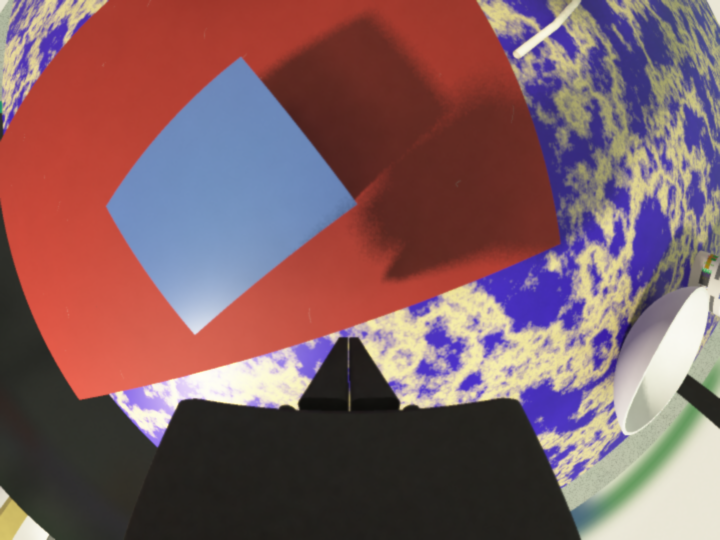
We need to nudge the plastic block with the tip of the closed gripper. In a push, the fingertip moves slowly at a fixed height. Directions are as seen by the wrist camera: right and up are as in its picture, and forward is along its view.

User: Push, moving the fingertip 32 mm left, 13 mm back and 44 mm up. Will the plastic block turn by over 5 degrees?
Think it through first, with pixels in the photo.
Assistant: The push goes from [348, 340] to [266, 234].
In the photo, it goes mostly up.
The center of mass is at [235, 198].
The push's line passes through the center of mass.
Pushing up, through the center of mass, slides it with almost no turn.
Answer: No.

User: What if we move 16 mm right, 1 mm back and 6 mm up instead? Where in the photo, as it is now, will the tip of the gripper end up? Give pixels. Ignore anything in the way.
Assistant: [385, 327]

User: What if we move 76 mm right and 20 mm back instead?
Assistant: [531, 343]

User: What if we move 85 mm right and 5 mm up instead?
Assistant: [524, 321]
